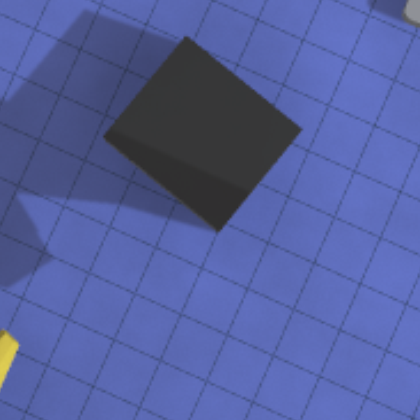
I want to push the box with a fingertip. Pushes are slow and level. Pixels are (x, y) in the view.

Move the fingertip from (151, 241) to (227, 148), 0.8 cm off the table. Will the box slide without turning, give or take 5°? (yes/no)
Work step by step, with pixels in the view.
In the view, it goes mostly up.
The center of mass is at (202, 135).
The push's line passes right of the center of mass.
Pushing up, right of the center of mass, turns it counterclockwise.
Answer: no
